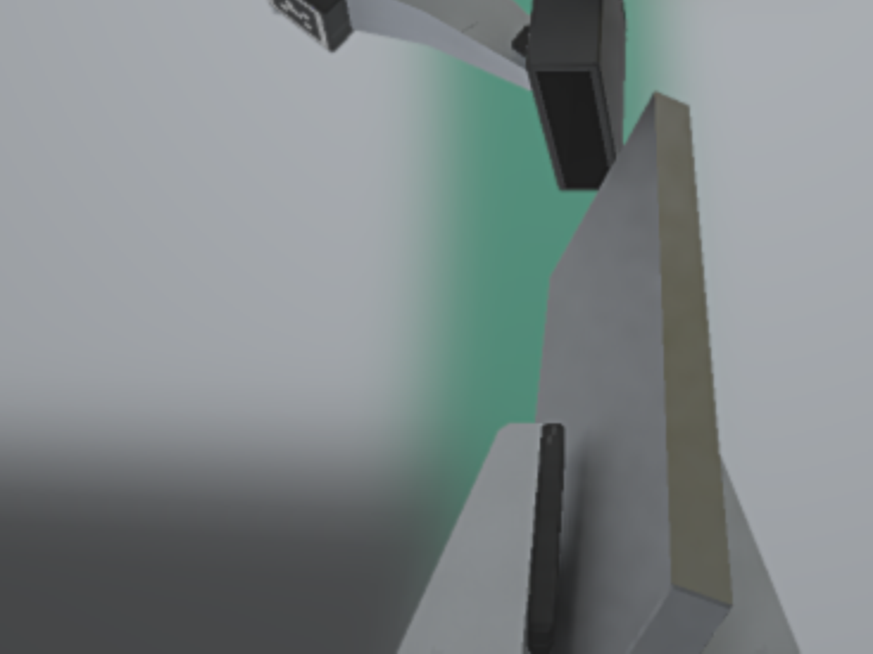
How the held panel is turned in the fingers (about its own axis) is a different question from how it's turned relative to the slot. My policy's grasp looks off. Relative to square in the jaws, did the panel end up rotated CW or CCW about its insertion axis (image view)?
CW

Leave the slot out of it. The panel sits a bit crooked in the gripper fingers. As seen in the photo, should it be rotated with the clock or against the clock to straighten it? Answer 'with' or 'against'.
against

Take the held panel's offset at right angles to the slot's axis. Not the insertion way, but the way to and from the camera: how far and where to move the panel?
3 mm farther from the camera

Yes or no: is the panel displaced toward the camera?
Yes

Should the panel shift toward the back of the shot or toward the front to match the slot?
Toward the back

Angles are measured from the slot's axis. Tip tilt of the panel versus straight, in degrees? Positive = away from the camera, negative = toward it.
+28°

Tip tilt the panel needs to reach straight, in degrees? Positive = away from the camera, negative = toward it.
-28°

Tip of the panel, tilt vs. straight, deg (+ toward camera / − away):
-28°

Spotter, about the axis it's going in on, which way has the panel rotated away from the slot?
Clockwise

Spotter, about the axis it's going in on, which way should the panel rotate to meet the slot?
Counterclockwise

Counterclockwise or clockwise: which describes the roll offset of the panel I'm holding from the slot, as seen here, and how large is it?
Clockwise, 30°.

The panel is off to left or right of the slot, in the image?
Right

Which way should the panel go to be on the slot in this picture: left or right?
left

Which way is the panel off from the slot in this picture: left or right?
right
